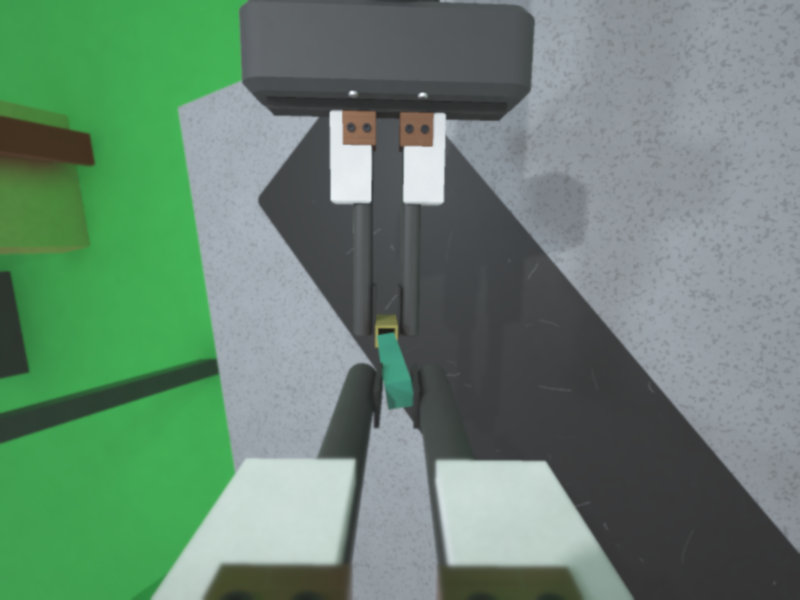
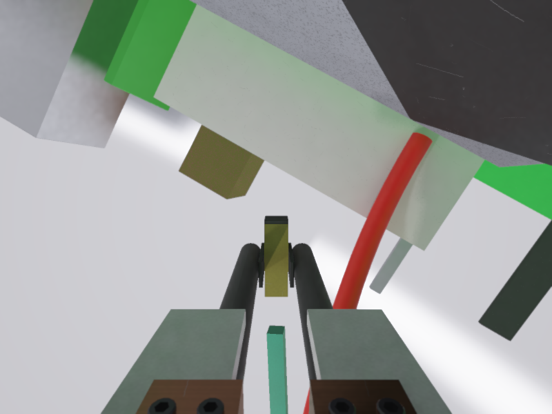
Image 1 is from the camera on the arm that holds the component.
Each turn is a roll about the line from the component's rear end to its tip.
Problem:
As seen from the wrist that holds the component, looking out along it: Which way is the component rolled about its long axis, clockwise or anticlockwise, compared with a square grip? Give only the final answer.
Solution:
anticlockwise
